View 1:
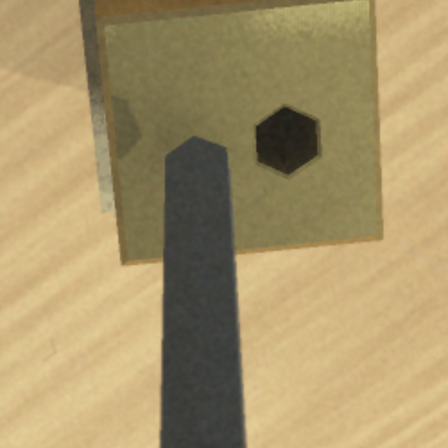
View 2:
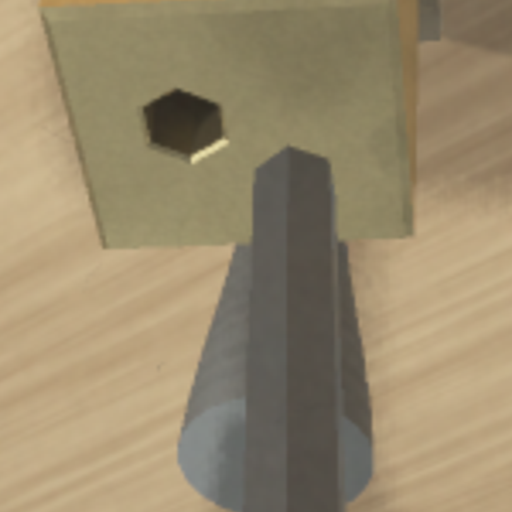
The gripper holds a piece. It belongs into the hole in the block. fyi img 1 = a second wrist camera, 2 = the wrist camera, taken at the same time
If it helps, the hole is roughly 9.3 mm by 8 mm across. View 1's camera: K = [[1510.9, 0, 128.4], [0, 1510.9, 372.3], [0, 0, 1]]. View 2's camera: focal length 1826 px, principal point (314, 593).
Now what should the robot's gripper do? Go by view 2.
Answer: Swing the piece's back end 13° further from the camera, pivoting on its tip. Twist it 4° clockwise, as seen from its back end. Shift the piece 12 mm to the left and 2 mm further from the camera. Then push it straight in.
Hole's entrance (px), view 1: (286, 141)
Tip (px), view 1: (198, 167)
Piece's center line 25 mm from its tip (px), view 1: (200, 268)
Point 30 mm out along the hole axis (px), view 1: (319, 202)
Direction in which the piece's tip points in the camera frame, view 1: [0.03, -0.57, 0.82]
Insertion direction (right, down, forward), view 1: [-0.03, -0.37, 0.93]
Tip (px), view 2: (295, 184)
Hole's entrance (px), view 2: (183, 126)
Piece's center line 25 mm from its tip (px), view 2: (295, 323)
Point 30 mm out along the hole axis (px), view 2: (156, 337)
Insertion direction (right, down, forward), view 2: [0.05, -0.82, 0.57]
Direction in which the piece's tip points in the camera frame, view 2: [-0.01, -0.68, 0.74]
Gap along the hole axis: 9 mm
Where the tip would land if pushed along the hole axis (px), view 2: (299, 122)
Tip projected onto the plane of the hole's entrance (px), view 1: (193, 150)
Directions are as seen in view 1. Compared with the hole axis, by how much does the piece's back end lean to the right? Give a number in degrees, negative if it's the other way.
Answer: -3
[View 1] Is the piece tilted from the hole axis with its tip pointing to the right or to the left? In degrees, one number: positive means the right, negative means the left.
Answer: 3
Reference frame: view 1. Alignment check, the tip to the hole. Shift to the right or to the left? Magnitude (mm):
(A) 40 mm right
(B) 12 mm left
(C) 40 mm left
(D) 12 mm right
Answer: D
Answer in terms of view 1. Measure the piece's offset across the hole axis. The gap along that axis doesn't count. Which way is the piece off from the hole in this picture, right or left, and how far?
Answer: Left, 12 mm
